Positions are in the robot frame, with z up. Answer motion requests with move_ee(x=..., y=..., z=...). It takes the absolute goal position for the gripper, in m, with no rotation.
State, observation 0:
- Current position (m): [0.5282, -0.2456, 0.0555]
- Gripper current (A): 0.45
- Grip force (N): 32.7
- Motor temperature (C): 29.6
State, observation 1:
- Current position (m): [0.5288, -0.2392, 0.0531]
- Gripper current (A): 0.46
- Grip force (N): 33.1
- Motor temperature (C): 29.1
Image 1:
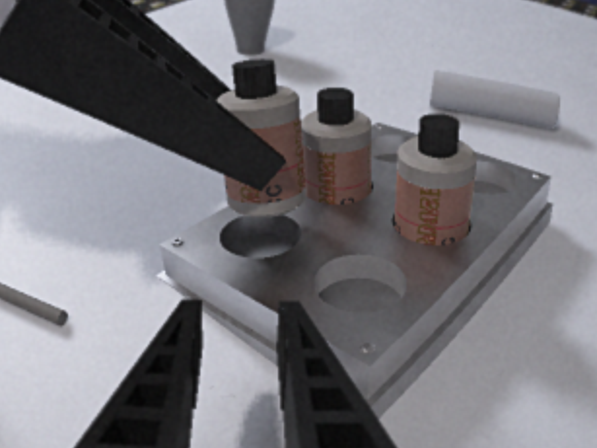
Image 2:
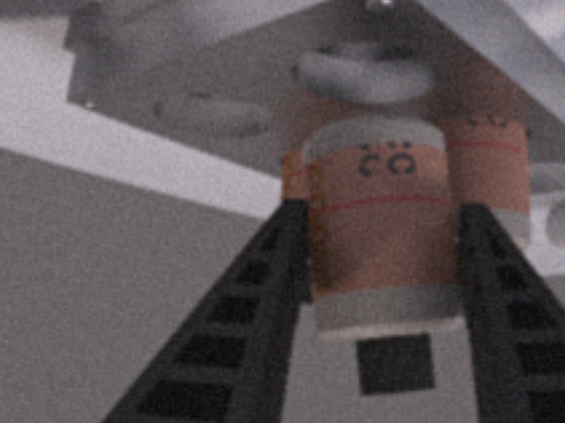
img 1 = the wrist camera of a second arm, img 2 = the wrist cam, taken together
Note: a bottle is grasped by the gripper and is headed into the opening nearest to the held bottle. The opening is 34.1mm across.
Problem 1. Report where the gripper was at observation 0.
[0.5282, -0.2456, 0.0555]
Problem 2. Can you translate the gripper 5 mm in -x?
move_ee(x=0.5238, y=-0.2392, z=0.0531)
